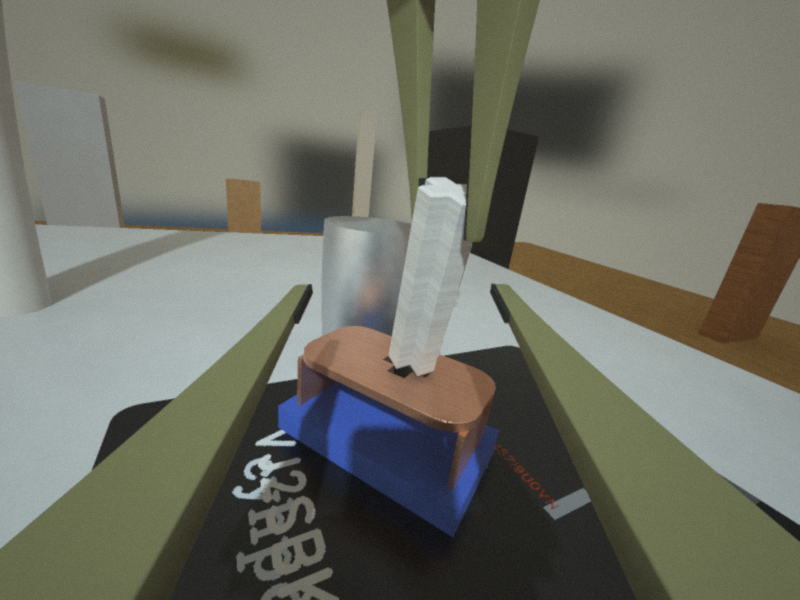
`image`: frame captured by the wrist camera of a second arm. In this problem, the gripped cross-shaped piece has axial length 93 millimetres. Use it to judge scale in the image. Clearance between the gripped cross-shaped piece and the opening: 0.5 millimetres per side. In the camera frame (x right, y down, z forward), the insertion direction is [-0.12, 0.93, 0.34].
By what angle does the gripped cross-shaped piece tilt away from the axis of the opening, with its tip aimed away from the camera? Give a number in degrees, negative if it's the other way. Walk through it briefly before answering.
If it were straight, the gripped cross-shaped piece would be seen about 61° from end-on
It's seen about 45° from end-on
Its rear end leans 61 - 45 = 16° nearer to the camera, so its tip points further from the camera
So: 16

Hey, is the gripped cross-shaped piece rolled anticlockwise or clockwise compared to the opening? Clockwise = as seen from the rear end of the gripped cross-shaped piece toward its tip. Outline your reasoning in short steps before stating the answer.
Across its tip, its midline runs from (394, 362) to (431, 352)
Matched to the opening, that would run from (401, 370) to (424, 345)
So it's rolled about 31° clockwise
So: clockwise
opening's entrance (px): (408, 364)
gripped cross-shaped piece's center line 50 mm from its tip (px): (431, 281)
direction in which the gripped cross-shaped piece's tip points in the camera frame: [-0.14, 0.79, 0.59]
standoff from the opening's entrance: 4.6 mm
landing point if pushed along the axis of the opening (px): (412, 365)
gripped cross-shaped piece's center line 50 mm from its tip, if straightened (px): (426, 268)
